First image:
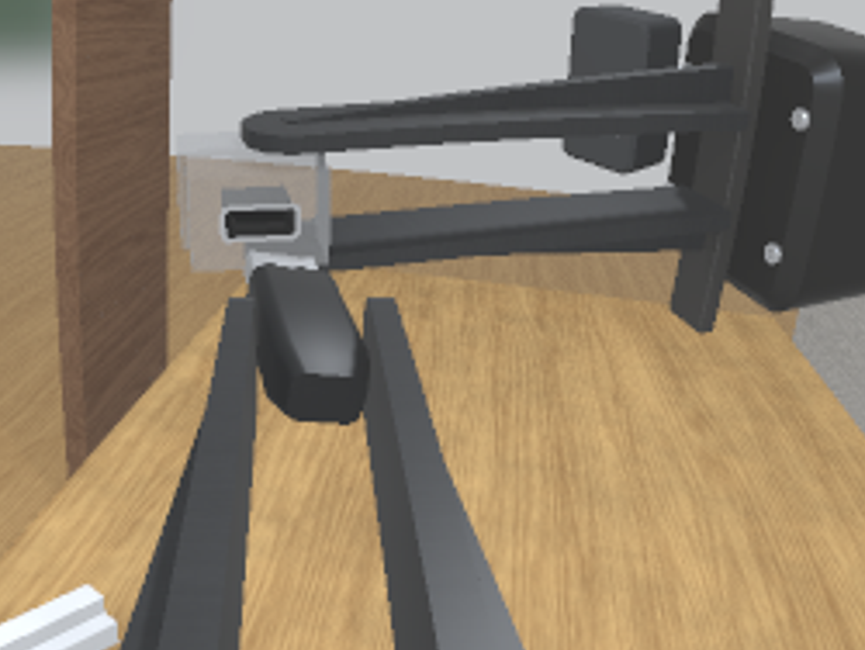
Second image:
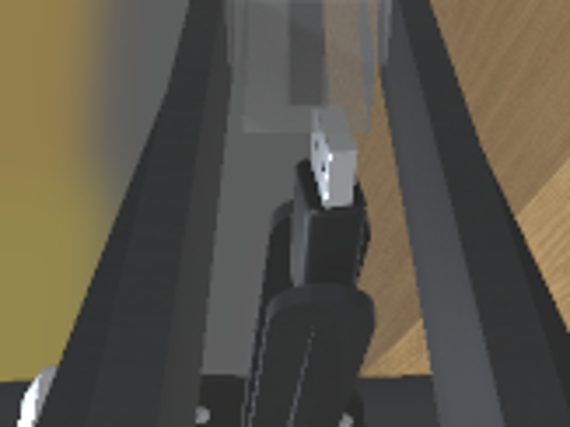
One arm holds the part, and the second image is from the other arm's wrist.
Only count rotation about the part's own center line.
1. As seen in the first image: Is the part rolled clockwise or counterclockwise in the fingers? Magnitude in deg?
11 deg clockwise

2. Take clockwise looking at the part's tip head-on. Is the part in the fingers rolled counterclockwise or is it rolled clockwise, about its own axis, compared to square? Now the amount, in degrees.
11 deg counterclockwise
